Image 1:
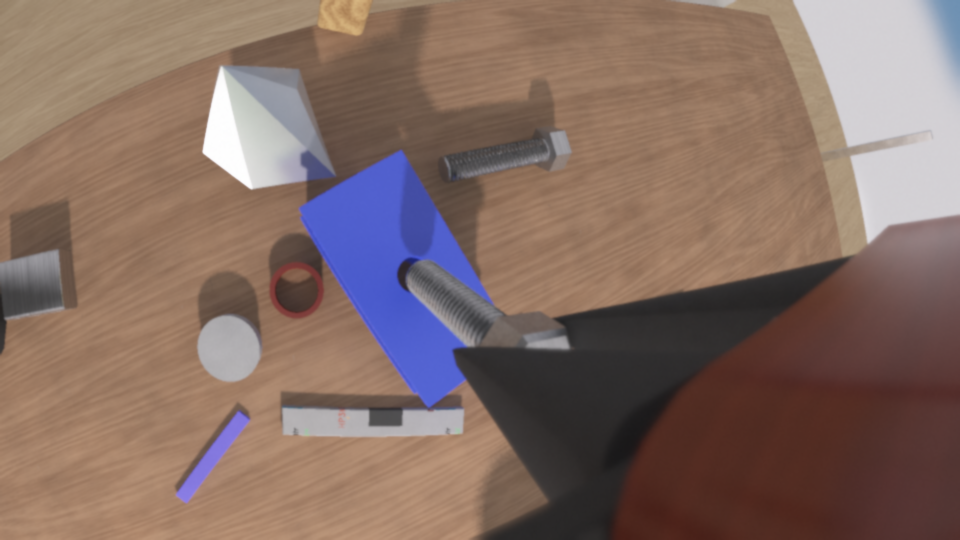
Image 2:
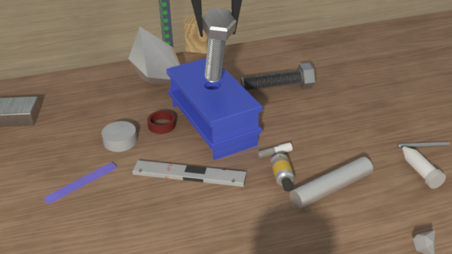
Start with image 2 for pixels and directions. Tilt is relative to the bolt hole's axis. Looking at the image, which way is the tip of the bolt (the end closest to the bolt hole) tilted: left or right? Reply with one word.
left
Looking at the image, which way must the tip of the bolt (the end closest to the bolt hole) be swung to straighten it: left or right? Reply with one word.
right
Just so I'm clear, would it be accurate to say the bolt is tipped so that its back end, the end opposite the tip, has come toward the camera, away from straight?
Yes
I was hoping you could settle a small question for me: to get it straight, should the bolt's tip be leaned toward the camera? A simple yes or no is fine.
Yes
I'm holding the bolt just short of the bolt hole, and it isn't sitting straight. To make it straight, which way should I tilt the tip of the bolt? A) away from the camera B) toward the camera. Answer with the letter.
B
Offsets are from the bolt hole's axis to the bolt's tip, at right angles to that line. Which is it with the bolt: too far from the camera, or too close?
Too close to the camera, 1.4 mm.
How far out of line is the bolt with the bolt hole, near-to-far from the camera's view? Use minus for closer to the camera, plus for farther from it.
-1.4 mm
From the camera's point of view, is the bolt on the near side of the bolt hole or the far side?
The near side.
